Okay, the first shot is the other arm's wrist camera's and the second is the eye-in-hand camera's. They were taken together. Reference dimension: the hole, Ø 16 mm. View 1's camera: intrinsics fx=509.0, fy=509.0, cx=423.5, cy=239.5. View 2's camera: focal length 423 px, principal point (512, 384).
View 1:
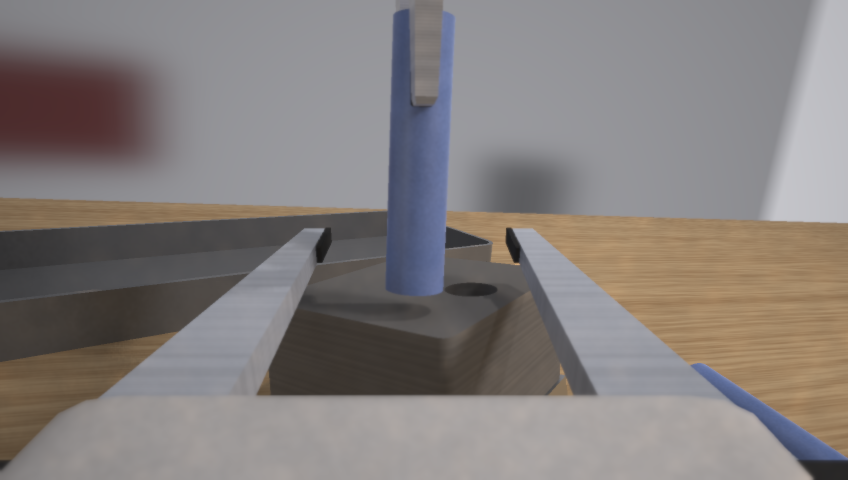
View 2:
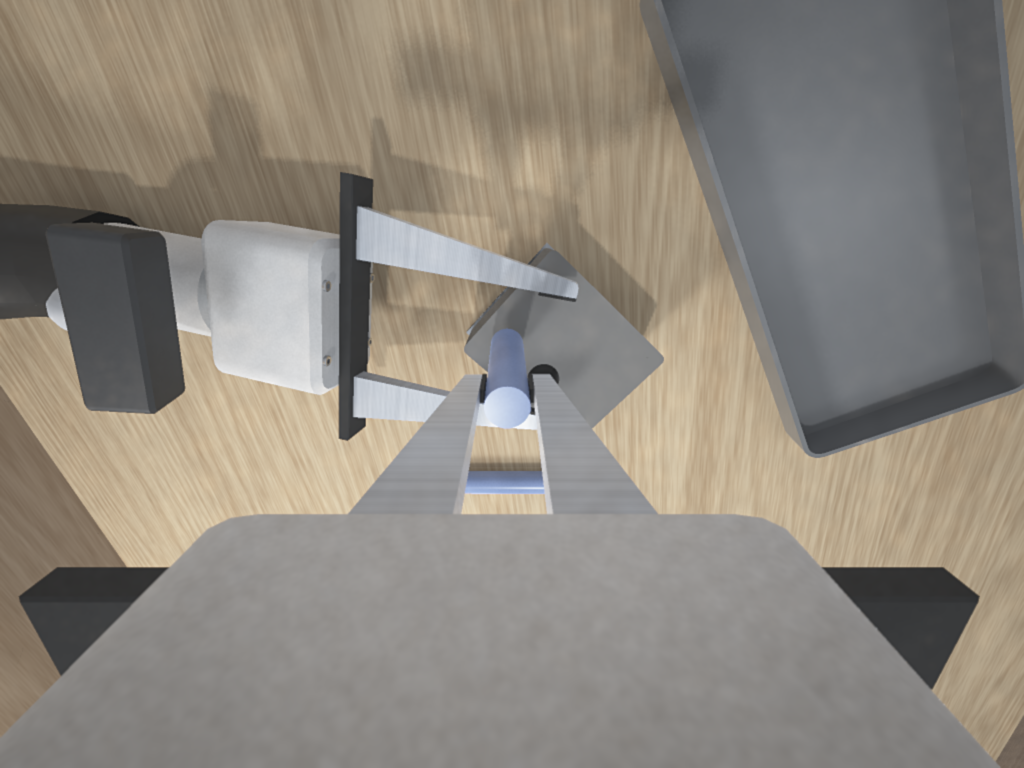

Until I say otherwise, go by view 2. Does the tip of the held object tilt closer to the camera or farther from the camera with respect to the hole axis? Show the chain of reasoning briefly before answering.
If it were straight, the held object would be seen about 14° from end-on
It's seen about 18° from end-on
Its rear end leans 18 - 14 = 4° farther from the camera, so its tip points closer to the camera
=> Closer

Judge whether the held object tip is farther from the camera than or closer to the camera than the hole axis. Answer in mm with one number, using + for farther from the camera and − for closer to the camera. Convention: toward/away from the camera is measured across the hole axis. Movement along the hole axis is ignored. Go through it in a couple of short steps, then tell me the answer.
View 2: tip at (507, 344), hole at (543, 379)
View 1: tip at (414, 288), hole at (470, 289)
Let g be the gap along the axis, d the offset away from view 2's camera, and s the offset to the right in view 2
s ≈ -15.4 mm
In view 2 it looks -19.7 mm out along the axis: 0.33 g + 0.94 d + 0.1 s = -19.7
In view 1 it looks 0.2 mm out along the axis: 0.97 g + 0.09 d + 0.25 s = 0.2
Solving: g = 6.2 mm, d = -21.5 mm
=> -21.5

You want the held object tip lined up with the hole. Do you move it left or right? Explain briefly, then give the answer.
Tip at (507, 344), hole at (543, 379)
Gap along the axis ≈ 6.1 mm
Pushed straight in, it lands at (507, 341)
Its miss has a component of 31.6 px left
Scale that way ≈ 2.04 px/mm
Offset = 31.6 / 2.04 = 15.5 mm
=> Right

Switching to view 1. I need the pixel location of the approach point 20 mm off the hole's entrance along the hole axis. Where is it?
(470, 223)

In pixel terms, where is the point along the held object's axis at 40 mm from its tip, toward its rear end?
(419, 131)

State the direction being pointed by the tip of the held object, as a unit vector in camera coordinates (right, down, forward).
[-0.04, 0.99, 0.15]

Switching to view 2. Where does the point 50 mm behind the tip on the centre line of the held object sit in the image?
(507, 387)

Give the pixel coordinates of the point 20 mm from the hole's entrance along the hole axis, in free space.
(546, 393)

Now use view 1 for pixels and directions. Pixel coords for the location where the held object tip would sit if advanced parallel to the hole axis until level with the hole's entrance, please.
(414, 311)

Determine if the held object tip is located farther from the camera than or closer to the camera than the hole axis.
Closer

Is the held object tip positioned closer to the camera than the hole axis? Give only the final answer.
Yes
